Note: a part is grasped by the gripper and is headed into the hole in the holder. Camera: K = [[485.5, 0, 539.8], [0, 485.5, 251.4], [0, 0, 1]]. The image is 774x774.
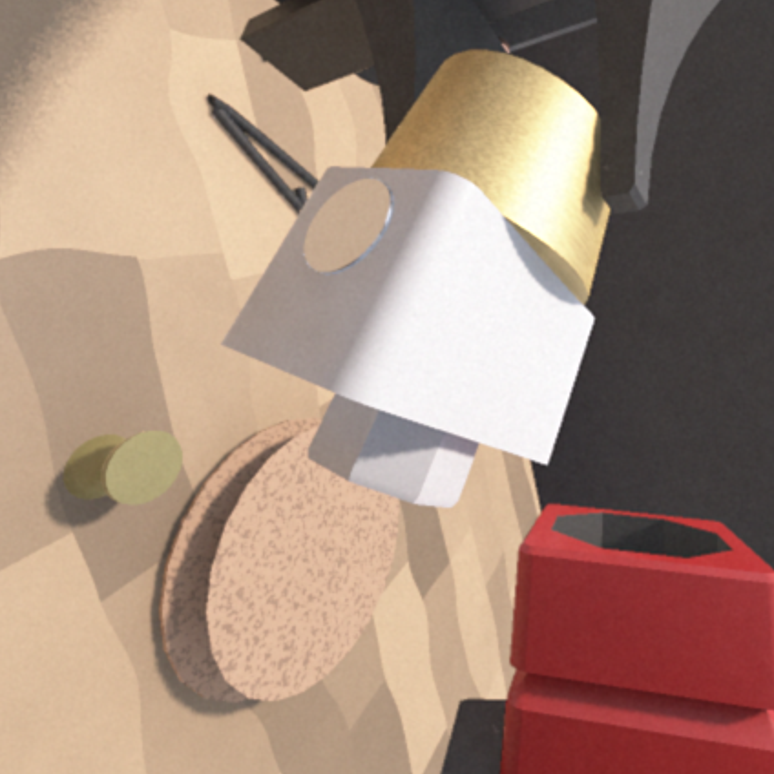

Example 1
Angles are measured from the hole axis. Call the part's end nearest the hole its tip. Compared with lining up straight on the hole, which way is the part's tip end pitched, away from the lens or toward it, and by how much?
Toward the lens, 3°
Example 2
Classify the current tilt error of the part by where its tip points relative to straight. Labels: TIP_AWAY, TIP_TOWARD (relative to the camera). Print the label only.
TIP_TOWARD
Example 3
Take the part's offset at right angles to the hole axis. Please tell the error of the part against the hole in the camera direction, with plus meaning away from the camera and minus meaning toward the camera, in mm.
+4 mm
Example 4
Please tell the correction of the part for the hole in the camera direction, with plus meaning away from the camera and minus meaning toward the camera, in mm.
-4 mm
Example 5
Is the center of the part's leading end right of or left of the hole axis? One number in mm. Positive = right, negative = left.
-22
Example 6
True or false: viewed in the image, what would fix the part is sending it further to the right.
True
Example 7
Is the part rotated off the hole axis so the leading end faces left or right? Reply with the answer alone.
Left
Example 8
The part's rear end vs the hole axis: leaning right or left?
Right
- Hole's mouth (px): (637, 531)
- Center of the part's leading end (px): (381, 478)
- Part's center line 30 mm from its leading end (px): (504, 194)
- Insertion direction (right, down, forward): [-0.07, 0.95, -0.31]
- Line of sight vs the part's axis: 82°
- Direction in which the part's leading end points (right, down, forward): [-0.34, 0.87, -0.35]
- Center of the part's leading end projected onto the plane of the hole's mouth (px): (377, 503)
